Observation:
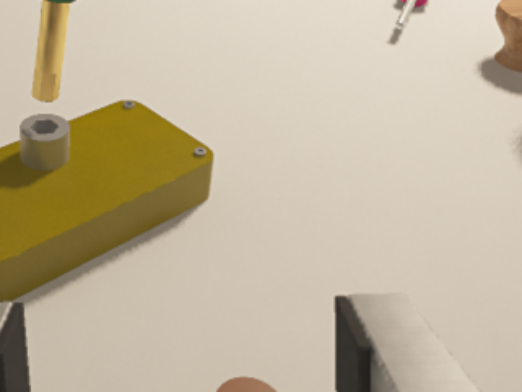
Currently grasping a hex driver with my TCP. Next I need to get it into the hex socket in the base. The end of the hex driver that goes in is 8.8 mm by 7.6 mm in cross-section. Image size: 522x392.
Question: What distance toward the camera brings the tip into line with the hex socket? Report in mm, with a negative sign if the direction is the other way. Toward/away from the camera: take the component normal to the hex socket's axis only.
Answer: +2.1
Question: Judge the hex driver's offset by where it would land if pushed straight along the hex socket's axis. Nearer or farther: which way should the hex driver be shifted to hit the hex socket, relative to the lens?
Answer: Nearer
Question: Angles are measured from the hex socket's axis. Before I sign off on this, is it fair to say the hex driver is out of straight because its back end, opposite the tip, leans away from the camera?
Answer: Yes
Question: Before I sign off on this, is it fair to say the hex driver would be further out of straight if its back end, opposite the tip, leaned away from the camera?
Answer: Yes
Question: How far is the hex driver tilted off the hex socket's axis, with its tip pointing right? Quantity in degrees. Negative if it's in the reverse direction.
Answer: -7
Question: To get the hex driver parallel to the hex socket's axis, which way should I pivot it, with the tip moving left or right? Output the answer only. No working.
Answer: Right
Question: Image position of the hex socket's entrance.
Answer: (44, 126)
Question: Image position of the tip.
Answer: (44, 98)
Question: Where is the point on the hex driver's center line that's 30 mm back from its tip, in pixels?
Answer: (55, 7)
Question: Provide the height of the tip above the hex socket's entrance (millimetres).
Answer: 9.5 mm
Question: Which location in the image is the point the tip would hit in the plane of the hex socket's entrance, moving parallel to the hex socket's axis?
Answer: (45, 123)
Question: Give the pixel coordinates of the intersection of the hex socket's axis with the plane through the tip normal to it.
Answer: (44, 101)
